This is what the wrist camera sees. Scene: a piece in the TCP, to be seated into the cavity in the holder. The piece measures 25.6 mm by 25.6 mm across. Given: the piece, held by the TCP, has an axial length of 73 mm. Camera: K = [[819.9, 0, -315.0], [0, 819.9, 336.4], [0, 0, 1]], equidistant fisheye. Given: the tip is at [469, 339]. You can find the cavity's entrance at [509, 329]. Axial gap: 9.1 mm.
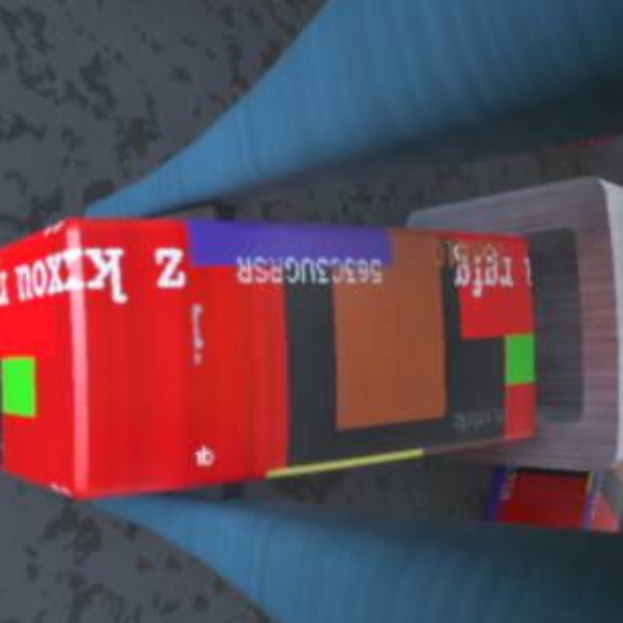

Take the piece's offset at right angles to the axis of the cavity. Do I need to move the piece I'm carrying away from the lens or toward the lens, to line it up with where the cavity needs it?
I need to move it toward the lens.

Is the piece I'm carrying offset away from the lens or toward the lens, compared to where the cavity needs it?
It's offset away from the lens.

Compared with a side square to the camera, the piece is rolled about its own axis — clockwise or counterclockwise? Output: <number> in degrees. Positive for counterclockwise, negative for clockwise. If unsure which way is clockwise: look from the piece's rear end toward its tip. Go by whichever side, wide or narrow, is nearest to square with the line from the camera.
0

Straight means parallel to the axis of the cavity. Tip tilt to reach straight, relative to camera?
9° away from the camera.

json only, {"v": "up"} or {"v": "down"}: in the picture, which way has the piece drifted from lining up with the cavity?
{"v": "down"}

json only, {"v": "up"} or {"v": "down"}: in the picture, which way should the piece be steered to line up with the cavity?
{"v": "up"}
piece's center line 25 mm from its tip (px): [358, 345]
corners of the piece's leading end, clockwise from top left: [408, 261], [525, 241], [532, 430], [414, 422]
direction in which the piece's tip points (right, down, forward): [1.00, -0.03, -0.05]
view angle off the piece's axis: 38 degrees
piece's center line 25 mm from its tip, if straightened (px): [378, 343]
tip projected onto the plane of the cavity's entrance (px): [495, 337]
